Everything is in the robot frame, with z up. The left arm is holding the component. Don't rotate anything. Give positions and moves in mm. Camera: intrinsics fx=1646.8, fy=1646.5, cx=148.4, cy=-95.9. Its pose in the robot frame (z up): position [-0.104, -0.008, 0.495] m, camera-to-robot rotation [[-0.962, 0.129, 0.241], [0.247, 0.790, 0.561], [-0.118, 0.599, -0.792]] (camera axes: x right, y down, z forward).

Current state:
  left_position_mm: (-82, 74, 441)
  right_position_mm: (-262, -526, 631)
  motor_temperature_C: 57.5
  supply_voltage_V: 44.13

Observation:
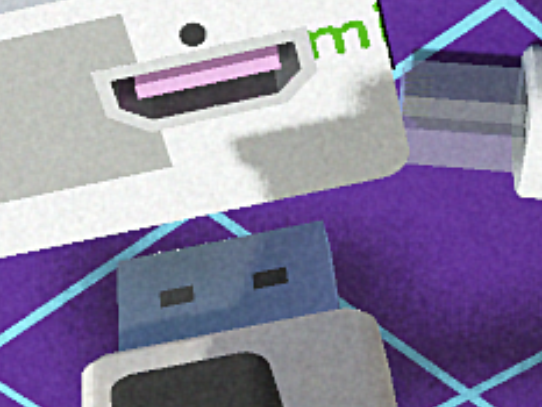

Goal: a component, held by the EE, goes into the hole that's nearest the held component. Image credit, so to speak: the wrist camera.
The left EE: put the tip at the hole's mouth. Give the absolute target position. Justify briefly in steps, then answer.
Now at (-82, 74, 441)
Move by (3, 0, -18)
x: -82 + 3 = -79
y: 74 + 0 = 74
z: 441 - 18 = 423
Answer: (-79, 74, 423)
